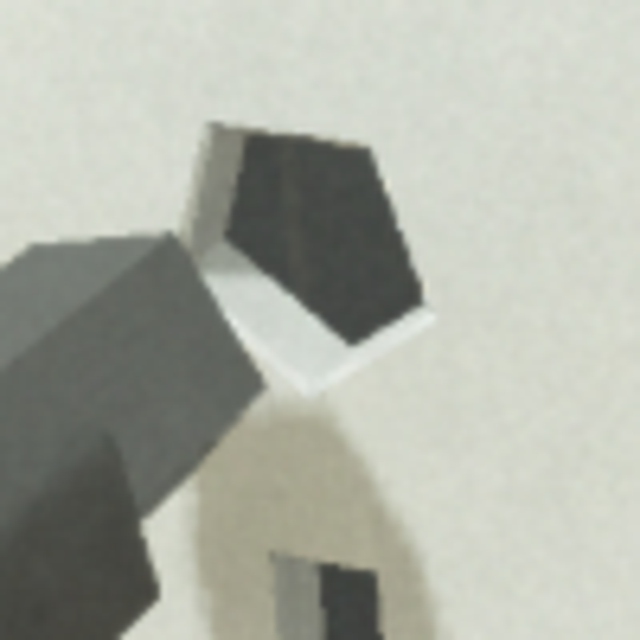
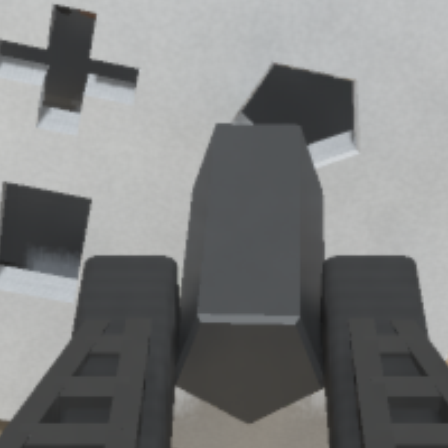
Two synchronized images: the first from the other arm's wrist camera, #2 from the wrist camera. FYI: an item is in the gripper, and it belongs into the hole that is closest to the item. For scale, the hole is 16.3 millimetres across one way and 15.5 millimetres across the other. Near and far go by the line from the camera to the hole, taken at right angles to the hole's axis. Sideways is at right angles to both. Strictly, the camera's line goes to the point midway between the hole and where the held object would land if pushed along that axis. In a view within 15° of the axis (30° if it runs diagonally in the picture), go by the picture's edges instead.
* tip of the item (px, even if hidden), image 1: [142, 346]
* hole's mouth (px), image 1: [296, 252]
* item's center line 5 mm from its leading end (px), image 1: [93, 386]
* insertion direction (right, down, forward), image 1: [0.43, -0.26, 0.86]
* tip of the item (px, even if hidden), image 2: [257, 169]
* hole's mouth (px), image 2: [299, 121]
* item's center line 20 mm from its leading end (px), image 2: [252, 274]
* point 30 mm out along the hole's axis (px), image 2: [303, 270]
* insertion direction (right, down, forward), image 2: [0.02, -0.64, 0.77]
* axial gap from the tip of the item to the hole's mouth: 9 mm
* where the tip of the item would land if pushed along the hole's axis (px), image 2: [259, 128]
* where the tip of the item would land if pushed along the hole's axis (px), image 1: [226, 276]
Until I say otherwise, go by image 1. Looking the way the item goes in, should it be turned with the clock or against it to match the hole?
With it
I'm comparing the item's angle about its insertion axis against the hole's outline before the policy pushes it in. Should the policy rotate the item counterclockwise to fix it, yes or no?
No.
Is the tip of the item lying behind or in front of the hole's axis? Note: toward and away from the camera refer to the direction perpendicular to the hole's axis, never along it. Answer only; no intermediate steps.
behind
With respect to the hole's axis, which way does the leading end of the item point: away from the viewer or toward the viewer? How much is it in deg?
0.8° toward
